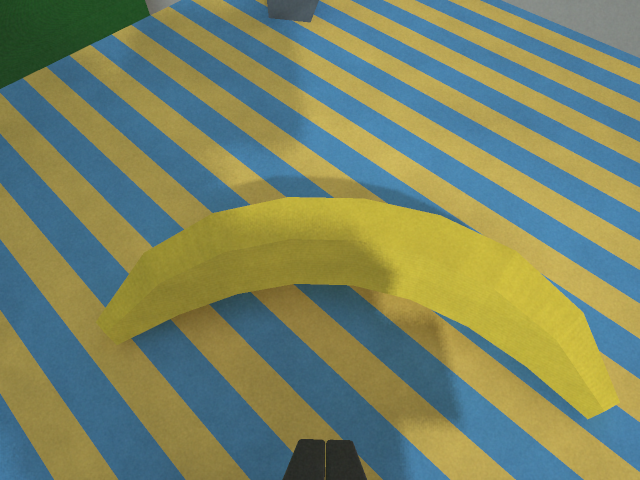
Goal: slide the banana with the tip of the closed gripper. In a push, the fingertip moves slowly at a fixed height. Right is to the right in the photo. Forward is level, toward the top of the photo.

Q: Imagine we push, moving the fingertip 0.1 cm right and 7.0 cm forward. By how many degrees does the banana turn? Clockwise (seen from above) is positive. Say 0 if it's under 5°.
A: 18
